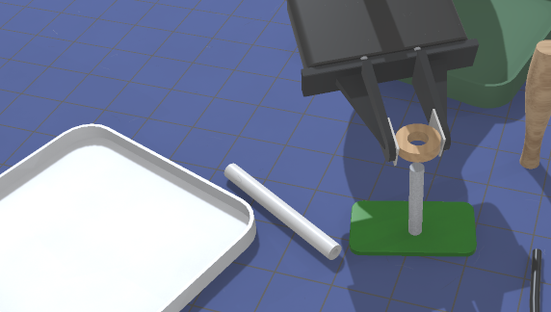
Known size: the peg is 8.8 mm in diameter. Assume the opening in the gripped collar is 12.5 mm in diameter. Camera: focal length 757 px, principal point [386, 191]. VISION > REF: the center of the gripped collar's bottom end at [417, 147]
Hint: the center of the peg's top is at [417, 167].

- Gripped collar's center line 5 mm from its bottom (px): [417, 141]
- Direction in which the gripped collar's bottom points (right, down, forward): [0.01, 0.70, 0.71]
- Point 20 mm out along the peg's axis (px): [417, 142]
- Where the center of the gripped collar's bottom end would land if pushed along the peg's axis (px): [417, 167]
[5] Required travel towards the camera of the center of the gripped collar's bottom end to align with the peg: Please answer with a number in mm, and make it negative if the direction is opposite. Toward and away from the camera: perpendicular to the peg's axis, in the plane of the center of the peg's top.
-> 0
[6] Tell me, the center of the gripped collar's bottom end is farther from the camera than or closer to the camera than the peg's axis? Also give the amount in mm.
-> 0 mm
